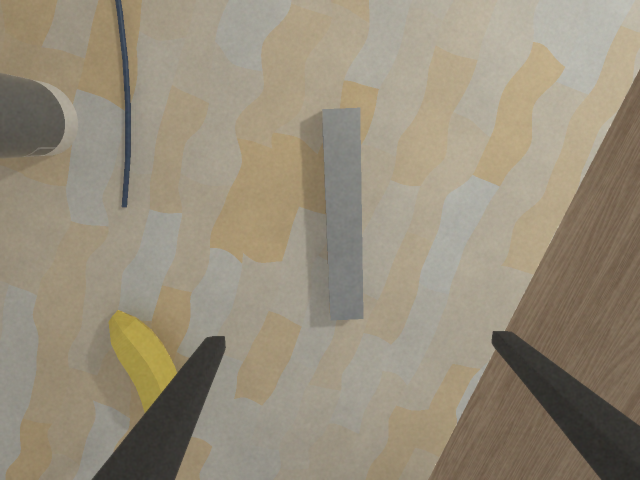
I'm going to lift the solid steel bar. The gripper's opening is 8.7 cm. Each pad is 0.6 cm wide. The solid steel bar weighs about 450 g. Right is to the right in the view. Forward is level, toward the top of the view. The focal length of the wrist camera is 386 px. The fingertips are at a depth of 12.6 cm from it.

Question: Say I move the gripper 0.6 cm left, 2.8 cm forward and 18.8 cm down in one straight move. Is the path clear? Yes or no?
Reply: No

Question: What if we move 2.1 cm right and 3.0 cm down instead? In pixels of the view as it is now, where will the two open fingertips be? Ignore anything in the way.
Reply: [294, 302] and [509, 299]

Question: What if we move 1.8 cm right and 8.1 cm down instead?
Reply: [293, 264] and [457, 261]

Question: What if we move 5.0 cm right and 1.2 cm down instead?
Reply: [374, 324] and [616, 320]

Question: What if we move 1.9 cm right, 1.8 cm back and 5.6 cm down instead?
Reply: [294, 315] and [475, 312]
